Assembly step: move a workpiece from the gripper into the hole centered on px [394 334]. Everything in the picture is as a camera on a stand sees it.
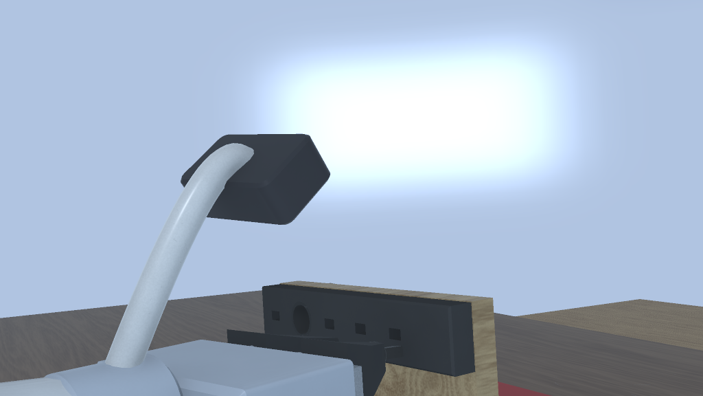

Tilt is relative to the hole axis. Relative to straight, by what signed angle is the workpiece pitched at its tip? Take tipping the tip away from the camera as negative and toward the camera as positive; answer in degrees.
+9°

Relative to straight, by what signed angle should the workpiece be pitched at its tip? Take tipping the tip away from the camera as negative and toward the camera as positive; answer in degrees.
-9°

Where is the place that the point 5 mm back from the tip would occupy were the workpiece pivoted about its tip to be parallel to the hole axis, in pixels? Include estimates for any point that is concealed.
(391, 352)

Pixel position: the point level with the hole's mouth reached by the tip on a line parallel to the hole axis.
(405, 349)

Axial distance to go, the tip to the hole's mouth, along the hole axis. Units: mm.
4 mm

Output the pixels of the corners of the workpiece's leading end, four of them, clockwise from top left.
(393, 346), (402, 346), (403, 356), (395, 356)

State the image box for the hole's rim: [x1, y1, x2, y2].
[388, 327, 400, 340]

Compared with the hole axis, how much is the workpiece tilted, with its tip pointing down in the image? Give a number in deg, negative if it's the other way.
+3

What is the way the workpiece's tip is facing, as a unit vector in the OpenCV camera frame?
[0.89, -0.04, 0.46]

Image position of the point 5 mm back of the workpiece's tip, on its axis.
(390, 352)

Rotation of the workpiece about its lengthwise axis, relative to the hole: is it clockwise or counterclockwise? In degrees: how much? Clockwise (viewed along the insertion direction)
counterclockwise, 8°

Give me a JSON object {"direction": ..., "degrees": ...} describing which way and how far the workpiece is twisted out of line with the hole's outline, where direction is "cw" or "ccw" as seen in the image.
{"direction": "ccw", "degrees": 8}

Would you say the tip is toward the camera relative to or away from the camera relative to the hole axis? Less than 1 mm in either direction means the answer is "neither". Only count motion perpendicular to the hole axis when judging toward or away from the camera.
toward

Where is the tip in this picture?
(398, 351)
